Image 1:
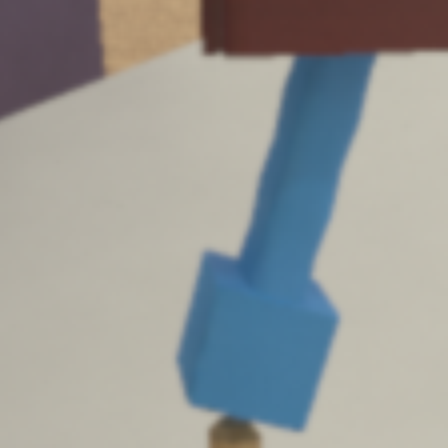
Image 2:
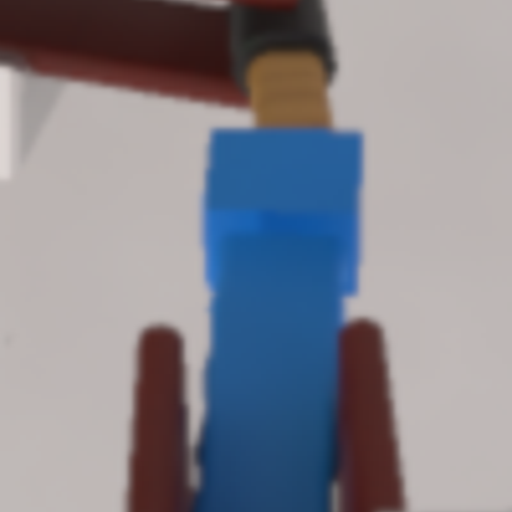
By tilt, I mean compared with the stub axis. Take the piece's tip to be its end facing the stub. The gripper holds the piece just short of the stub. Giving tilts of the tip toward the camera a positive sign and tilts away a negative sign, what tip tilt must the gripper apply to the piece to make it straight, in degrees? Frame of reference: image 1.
+5°
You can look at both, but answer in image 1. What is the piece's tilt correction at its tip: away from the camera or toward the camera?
The tip needs 5° toward the camera.
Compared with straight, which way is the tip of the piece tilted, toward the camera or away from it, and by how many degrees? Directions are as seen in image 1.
Away from the camera, 5°
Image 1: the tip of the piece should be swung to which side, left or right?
right
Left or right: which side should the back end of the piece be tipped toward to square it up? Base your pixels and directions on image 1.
Left
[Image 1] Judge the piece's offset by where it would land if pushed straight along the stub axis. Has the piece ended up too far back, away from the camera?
No
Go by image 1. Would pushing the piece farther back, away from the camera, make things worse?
No
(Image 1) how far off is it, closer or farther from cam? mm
closer, 1.2 mm
